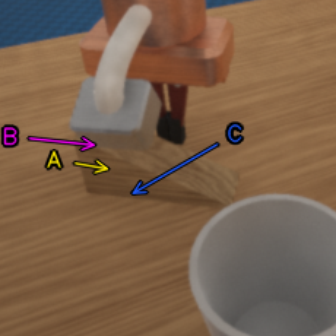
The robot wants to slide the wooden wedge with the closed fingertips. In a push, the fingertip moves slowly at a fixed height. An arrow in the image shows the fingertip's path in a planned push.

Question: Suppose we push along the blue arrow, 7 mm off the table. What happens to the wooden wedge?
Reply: It slides, and turns clockwise by about 35° (seen from above).
